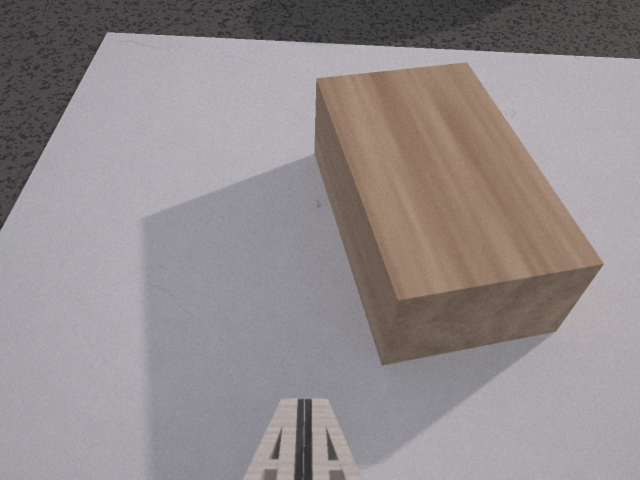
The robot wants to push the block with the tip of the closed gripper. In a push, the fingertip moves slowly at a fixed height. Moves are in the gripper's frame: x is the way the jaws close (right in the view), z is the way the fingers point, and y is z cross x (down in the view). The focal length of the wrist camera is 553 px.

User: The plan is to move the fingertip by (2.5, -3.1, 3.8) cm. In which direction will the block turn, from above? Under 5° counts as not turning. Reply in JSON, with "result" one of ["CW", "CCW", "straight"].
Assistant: {"result": "CCW"}

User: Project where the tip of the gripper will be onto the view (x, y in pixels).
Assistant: (397, 259)
